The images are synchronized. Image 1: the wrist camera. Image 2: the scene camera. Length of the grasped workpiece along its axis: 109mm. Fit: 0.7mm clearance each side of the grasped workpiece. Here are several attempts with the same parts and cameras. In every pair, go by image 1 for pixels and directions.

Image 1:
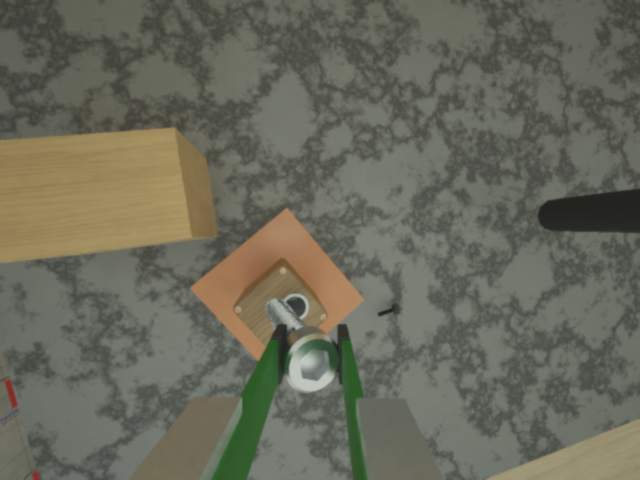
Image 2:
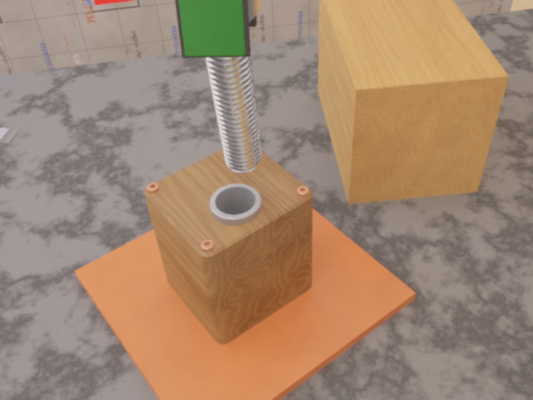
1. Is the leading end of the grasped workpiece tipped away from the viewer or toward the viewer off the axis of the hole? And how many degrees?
toward, 1°
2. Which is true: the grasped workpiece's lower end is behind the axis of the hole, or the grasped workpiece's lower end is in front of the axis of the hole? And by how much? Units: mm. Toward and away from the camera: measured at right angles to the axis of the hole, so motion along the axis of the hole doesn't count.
in front, 4.9 mm
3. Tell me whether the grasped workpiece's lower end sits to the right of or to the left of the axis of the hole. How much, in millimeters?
left, 18.1 mm
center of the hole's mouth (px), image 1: (295, 307)
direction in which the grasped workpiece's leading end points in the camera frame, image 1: [-0.34, -0.02, 0.94]

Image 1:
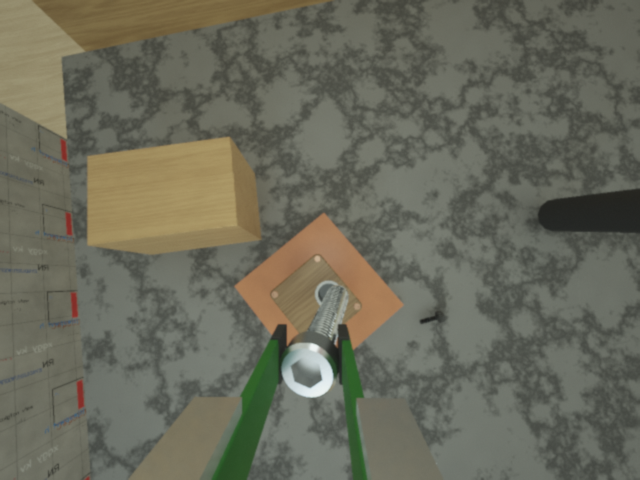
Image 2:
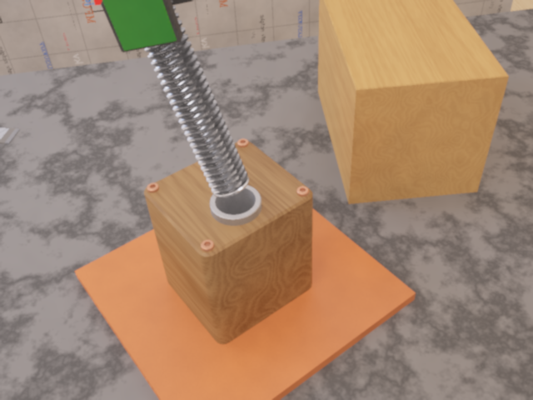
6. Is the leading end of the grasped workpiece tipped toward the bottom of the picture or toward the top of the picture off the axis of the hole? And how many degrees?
up, 18°
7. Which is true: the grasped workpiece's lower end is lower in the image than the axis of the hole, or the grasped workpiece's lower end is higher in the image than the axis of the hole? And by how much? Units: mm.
higher, 0.4 mm
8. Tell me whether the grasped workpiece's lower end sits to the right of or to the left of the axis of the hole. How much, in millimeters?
right, 8.4 mm
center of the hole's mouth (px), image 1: (328, 294)
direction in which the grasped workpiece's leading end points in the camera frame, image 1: [0.21, -0.16, 0.96]

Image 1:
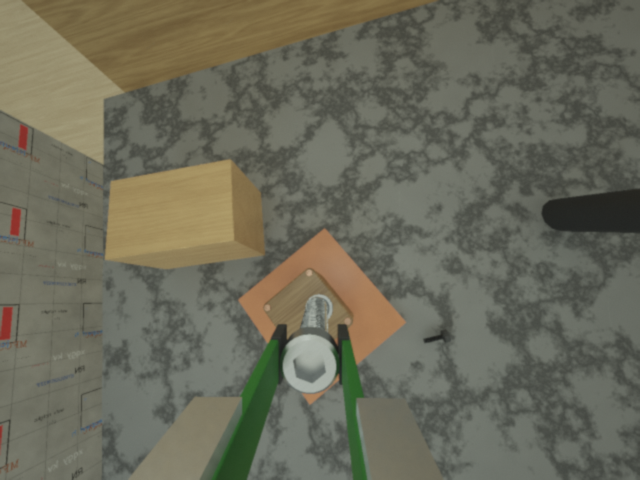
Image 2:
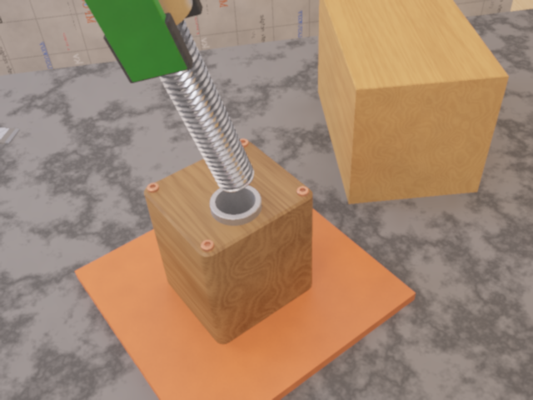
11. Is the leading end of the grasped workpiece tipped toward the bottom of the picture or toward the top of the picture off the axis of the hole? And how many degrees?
up, 14°
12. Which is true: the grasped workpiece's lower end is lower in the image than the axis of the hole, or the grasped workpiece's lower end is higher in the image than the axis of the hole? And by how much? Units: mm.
higher, 1.9 mm
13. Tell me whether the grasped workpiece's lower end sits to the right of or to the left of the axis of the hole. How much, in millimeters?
right, 0.2 mm
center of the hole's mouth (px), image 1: (318, 308)
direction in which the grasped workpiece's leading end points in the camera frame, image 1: [0.02, -0.02, 1.00]

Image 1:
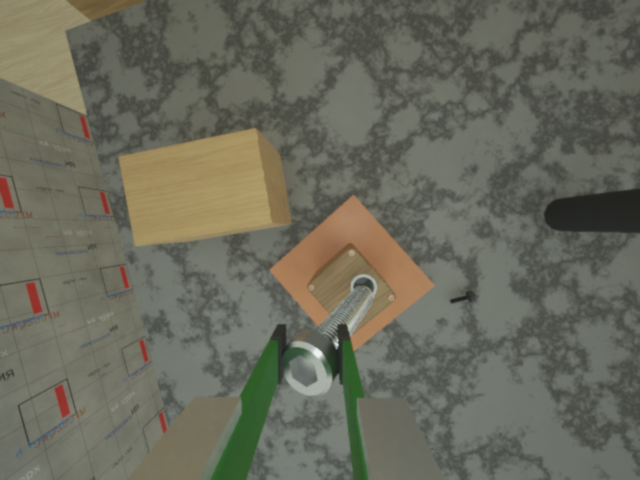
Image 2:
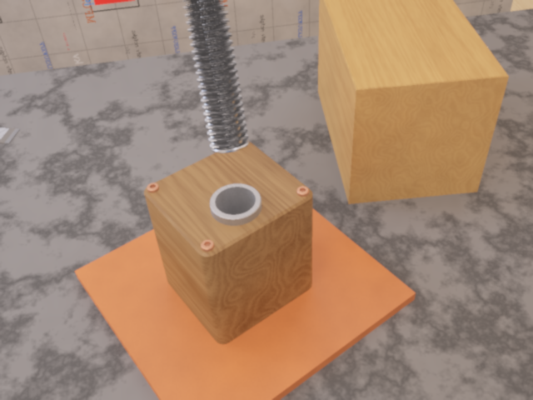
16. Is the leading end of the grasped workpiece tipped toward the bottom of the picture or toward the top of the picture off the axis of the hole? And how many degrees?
up, 7°
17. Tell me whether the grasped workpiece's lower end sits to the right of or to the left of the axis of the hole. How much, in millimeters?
left, 2.8 mm
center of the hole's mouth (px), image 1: (363, 287)
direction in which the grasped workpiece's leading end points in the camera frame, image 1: [0.43, -0.17, 0.89]

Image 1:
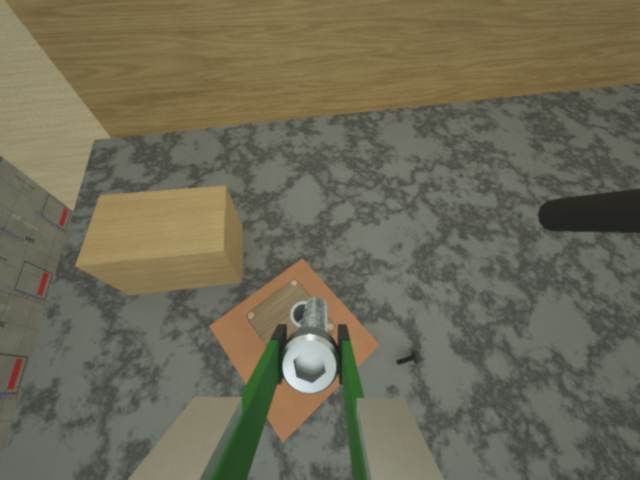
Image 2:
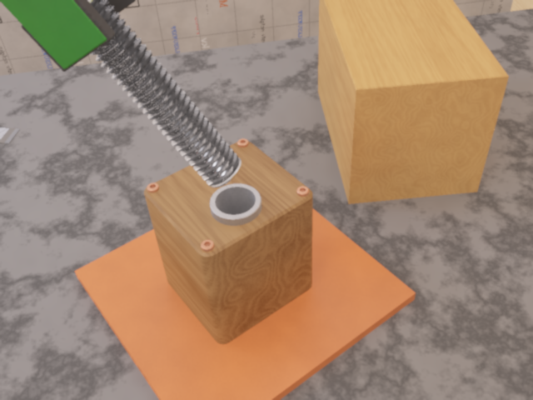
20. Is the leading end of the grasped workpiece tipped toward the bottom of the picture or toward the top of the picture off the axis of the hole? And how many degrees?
up, 31°
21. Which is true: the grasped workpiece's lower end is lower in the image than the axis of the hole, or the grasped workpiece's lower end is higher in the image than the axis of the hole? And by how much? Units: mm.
lower, 0.7 mm
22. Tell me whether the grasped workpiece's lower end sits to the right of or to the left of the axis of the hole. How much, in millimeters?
right, 12.8 mm
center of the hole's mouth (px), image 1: (303, 314)
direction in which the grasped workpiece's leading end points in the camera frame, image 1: [0.02, -0.02, 1.00]
